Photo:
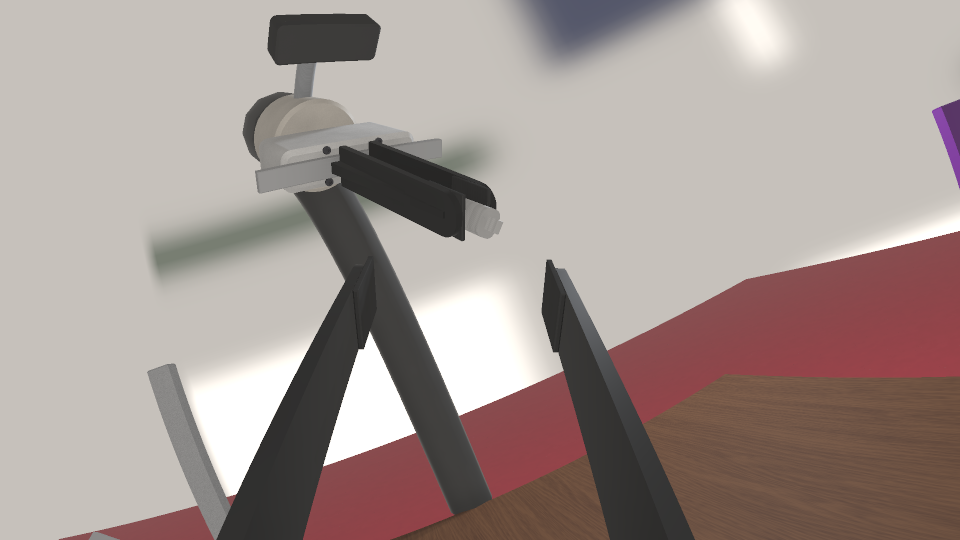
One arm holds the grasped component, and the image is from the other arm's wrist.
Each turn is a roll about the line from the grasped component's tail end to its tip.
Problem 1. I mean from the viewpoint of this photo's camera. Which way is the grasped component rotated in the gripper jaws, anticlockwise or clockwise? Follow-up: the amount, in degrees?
28° clockwise
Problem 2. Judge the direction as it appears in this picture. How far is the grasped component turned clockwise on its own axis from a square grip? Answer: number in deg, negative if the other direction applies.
28
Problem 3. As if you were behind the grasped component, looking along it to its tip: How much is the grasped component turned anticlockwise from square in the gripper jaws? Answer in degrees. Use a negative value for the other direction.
28
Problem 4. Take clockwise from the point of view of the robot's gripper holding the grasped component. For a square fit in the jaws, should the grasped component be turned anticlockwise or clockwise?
clockwise
